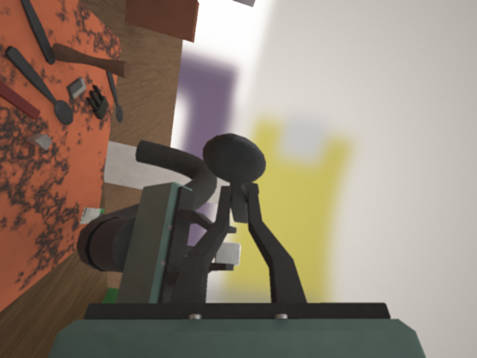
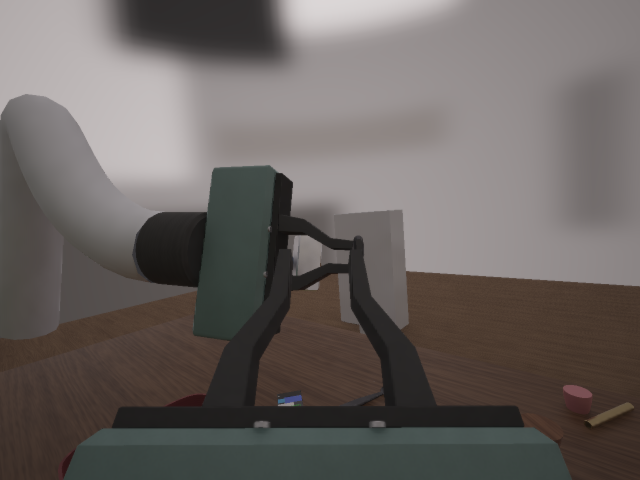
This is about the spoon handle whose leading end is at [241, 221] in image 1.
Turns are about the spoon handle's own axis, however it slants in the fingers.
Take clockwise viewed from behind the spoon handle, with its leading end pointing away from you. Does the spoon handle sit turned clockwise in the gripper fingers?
yes

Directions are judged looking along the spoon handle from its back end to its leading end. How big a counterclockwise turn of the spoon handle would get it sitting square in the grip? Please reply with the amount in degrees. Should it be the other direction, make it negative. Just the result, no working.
7.6

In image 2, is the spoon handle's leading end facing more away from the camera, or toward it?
toward

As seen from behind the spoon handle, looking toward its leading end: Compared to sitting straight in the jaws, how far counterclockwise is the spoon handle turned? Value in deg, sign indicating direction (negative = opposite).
-7.6

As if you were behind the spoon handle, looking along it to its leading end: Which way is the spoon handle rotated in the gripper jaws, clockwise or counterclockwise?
clockwise
